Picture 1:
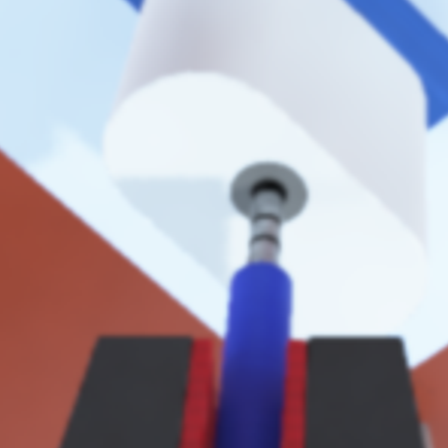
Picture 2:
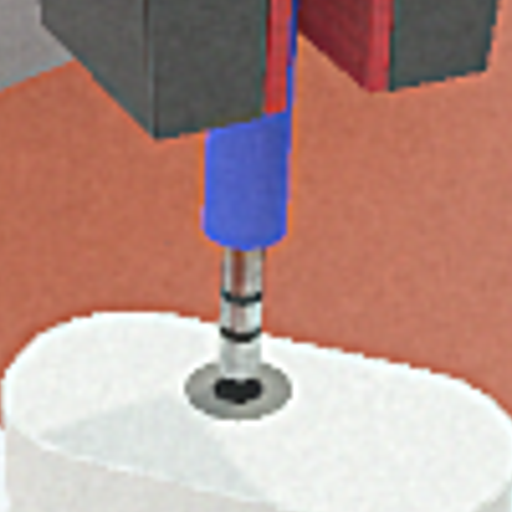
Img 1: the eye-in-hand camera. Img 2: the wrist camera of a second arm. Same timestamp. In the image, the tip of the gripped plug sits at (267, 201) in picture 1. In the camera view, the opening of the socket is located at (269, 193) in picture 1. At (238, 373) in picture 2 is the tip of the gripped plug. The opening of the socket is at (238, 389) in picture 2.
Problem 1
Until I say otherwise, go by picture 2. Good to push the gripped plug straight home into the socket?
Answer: Yes. It's lined up and straight, so slide it straight in.
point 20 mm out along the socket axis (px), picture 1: (253, 317)
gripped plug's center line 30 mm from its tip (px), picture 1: (253, 402)
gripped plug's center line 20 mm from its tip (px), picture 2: (247, 162)
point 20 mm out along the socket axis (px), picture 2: (239, 181)
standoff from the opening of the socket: 1.5 mm
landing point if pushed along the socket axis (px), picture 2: (238, 388)
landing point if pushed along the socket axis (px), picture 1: (269, 192)
